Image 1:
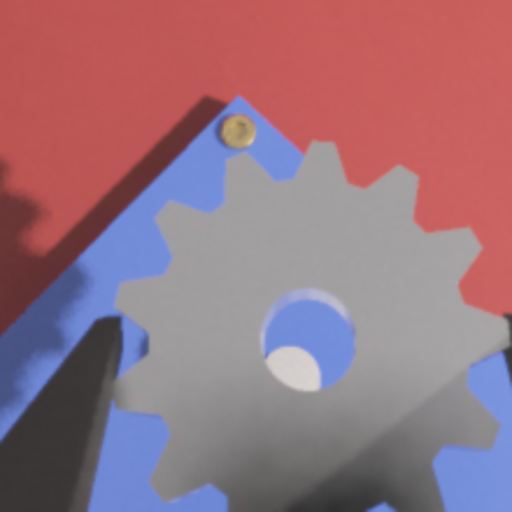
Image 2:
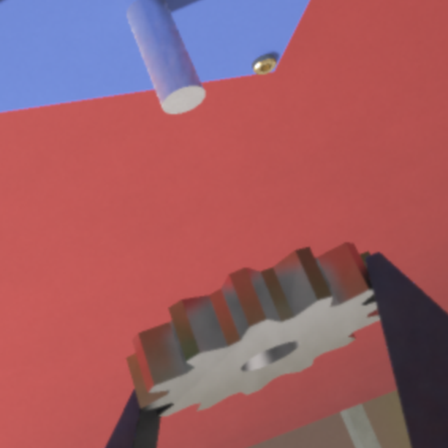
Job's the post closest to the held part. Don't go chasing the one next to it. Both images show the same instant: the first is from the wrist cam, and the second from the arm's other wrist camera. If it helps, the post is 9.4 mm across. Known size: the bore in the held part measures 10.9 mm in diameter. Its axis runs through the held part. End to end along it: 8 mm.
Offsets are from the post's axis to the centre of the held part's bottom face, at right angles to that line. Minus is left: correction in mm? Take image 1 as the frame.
-3.1 mm

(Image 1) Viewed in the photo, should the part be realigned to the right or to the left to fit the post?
Left

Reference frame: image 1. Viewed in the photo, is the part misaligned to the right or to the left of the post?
Right
